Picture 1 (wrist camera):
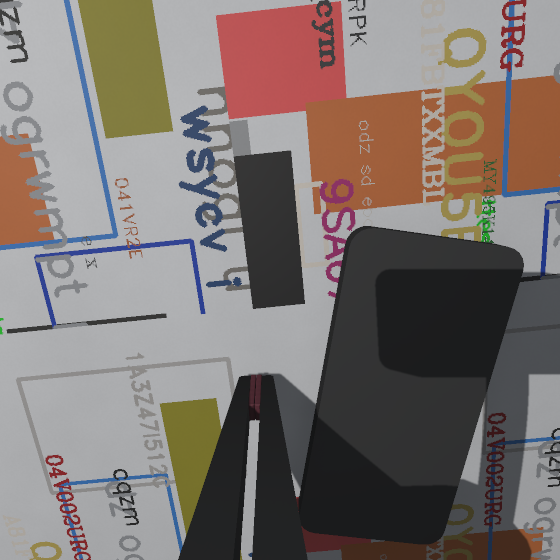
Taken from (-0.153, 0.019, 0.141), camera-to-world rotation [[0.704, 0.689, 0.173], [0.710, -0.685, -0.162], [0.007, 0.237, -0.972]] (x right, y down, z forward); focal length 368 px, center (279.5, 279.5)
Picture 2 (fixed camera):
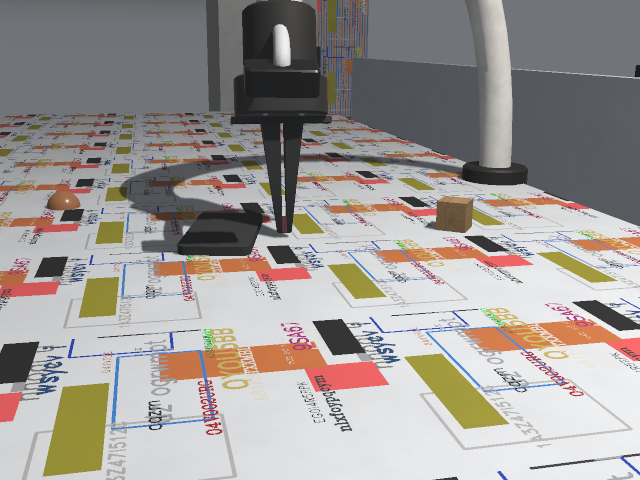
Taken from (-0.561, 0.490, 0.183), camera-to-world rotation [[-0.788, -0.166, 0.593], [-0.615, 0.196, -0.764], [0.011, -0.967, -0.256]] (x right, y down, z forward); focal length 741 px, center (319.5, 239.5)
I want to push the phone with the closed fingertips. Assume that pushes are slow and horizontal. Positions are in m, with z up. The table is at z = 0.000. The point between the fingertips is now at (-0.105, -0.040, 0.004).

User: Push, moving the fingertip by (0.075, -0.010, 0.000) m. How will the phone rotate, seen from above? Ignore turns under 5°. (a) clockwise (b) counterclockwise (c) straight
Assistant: b

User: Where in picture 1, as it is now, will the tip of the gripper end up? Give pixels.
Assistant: (361, 503)
